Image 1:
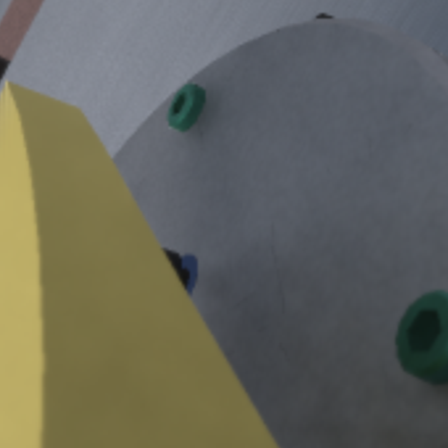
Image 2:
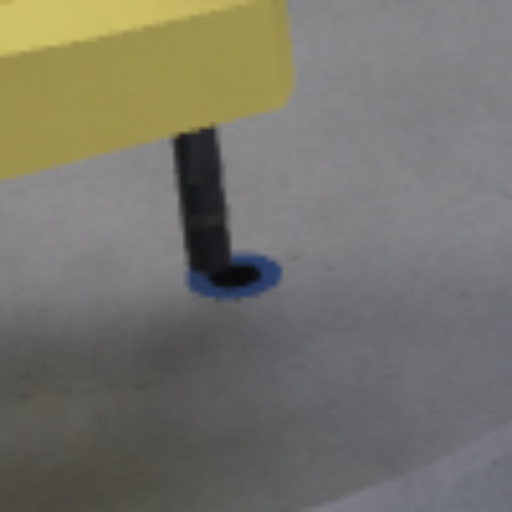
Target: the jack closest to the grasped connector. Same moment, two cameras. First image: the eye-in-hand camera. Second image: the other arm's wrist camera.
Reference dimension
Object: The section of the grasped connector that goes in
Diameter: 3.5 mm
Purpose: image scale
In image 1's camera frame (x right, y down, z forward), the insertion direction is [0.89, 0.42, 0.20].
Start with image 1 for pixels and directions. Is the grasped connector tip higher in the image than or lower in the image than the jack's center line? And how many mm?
Higher, 1.5 mm

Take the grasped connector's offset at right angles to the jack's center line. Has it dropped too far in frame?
No

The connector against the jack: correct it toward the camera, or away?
away
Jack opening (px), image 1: (179, 285)
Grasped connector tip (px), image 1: (176, 269)
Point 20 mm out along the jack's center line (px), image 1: (21, 214)
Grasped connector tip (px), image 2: (210, 269)
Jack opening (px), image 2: (234, 276)
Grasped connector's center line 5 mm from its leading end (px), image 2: (203, 209)
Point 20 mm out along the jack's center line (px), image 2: (211, 43)
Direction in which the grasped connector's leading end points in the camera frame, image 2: [0.03, 0.90, 0.44]
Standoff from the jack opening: 2.5 mm
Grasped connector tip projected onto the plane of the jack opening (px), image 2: (213, 298)
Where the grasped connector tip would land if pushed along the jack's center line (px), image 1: (196, 278)

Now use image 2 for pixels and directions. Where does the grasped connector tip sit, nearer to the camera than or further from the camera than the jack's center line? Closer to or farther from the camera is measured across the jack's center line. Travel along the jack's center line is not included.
Nearer

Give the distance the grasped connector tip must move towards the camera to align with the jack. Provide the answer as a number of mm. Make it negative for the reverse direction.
-3.3
